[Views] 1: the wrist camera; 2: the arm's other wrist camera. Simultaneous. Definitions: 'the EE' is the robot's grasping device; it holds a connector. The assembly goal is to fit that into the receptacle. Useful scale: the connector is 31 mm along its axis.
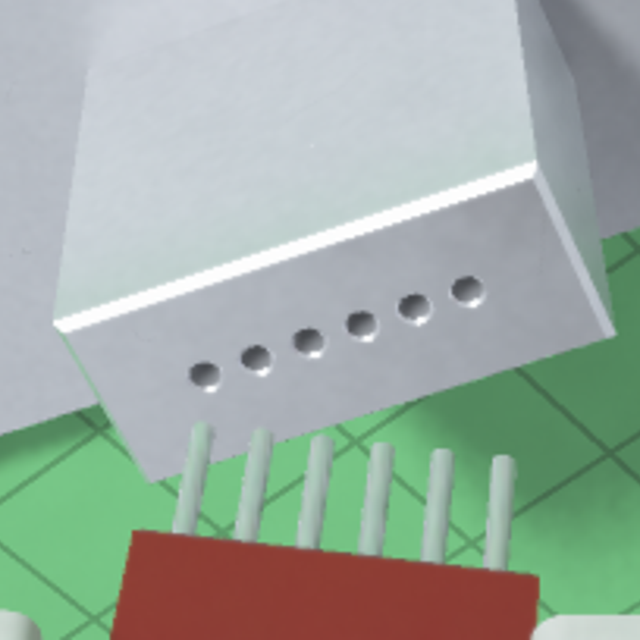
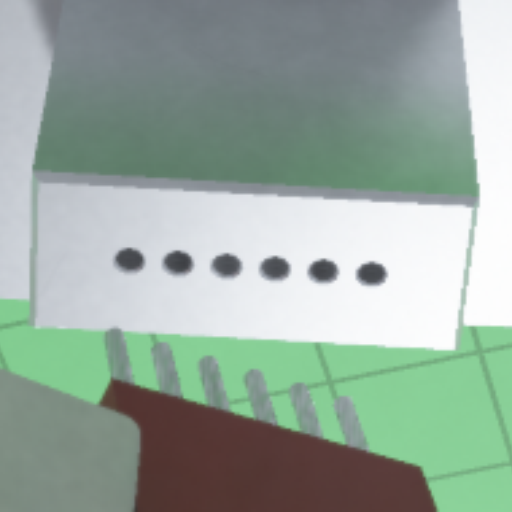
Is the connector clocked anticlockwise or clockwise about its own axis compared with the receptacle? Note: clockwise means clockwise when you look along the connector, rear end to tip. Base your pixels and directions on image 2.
clockwise
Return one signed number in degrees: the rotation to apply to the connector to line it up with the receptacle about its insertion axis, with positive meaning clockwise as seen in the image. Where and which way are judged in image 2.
-23
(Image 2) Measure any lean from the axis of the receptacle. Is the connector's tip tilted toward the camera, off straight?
No.
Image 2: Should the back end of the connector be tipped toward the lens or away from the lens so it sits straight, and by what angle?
Away from the lens, 8°
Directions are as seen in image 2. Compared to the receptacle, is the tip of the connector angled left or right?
Left.
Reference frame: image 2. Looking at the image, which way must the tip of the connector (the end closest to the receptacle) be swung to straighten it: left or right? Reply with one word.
right
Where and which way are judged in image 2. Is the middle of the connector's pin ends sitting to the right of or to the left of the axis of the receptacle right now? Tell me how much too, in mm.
1 mm left
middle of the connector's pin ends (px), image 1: (353, 445)
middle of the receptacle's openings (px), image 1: (335, 335)
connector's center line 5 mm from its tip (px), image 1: (338, 549)
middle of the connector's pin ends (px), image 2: (230, 370)
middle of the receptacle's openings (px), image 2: (250, 267)
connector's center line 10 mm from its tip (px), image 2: (268, 506)
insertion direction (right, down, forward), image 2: [0.00, -0.44, 0.90]
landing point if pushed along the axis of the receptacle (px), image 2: (235, 268)
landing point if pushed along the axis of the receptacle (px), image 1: (350, 327)
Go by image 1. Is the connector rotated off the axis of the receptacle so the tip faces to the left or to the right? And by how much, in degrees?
8° right
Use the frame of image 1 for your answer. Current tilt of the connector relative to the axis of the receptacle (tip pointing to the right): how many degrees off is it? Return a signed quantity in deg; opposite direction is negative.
8
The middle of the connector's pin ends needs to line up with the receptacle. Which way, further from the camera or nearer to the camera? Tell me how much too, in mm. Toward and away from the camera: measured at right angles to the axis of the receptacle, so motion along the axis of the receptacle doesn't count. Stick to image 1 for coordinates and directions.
0 mm
